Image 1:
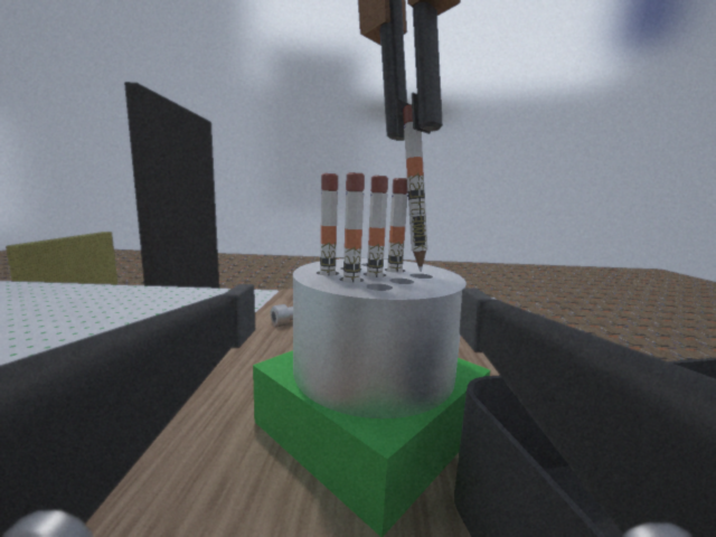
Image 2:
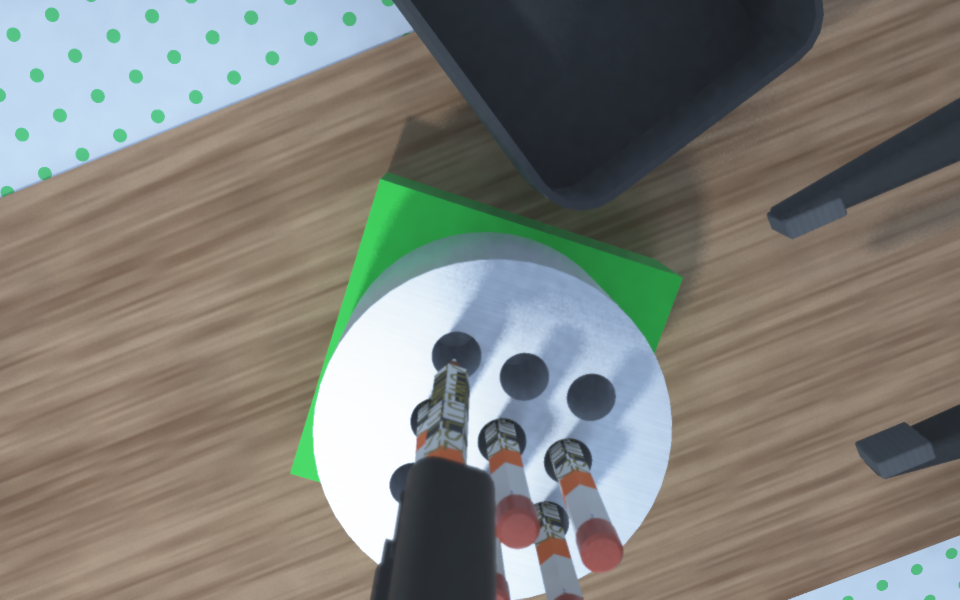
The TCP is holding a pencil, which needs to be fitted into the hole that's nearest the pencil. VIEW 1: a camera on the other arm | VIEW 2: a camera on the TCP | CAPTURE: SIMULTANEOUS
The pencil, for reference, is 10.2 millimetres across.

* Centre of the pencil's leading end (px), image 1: (420, 271)
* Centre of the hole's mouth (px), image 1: (421, 276)
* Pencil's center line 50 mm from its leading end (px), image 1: (416, 190)
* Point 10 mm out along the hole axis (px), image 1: (422, 260)
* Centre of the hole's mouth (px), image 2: (456, 356)
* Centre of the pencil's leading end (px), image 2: (453, 360)
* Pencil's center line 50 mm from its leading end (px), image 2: (446, 447)
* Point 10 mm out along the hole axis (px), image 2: (457, 365)
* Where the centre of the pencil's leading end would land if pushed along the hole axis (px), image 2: (453, 358)
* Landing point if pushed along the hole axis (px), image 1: (420, 275)
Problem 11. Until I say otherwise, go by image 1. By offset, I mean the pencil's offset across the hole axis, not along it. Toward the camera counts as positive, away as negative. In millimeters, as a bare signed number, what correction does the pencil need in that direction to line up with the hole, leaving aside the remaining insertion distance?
1
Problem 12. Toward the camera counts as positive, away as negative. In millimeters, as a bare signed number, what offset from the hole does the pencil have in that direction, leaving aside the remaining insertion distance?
-1
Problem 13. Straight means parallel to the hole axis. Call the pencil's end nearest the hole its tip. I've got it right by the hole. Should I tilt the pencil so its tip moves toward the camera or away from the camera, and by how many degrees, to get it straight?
Tip away from the camera, 5°
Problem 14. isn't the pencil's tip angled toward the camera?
yes
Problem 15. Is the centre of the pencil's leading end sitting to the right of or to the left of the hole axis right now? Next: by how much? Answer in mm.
Left, 1 mm
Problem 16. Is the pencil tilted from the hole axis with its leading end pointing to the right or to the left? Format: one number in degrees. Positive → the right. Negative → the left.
8
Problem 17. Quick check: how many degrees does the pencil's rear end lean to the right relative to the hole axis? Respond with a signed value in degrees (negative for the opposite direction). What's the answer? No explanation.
-8
